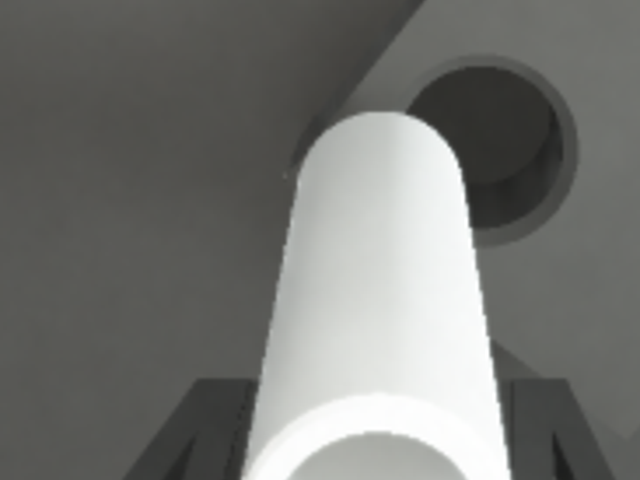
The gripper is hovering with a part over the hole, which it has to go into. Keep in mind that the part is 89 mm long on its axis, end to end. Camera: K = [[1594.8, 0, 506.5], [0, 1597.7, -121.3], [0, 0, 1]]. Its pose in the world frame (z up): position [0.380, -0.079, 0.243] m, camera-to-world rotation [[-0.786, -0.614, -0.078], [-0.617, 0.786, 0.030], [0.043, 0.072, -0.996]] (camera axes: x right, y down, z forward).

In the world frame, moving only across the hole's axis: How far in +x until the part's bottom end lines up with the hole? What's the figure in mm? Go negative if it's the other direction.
-8.2
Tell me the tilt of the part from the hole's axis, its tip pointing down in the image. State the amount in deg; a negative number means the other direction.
-2
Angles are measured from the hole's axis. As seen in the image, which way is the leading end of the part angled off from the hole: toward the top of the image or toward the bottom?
top
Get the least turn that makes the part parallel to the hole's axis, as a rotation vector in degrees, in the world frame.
[0, 3, 0]
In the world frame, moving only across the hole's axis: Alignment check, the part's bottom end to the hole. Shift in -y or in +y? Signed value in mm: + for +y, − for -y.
-11.7
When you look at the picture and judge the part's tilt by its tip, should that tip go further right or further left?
The tip should go further right.
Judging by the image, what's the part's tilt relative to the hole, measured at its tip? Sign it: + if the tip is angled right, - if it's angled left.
-2°
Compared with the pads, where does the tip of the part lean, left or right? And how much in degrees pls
Left, 4°
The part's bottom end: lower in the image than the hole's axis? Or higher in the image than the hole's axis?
Lower
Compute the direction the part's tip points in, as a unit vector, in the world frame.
[0.05, -0.01, -1.00]
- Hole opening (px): (481, 151)
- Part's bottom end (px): (380, 192)
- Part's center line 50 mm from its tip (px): (378, 337)
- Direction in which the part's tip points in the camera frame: [-0.07, -0.10, 0.99]
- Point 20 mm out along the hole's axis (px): (485, 190)
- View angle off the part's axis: 17°
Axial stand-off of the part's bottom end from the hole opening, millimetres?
Can't tell exactly from nearly end-on: roughly 0 to 11 mm. A look from the side would settle it.
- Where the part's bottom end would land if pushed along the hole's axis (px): (381, 182)
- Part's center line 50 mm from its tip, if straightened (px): (362, 322)
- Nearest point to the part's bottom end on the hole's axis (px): (482, 160)
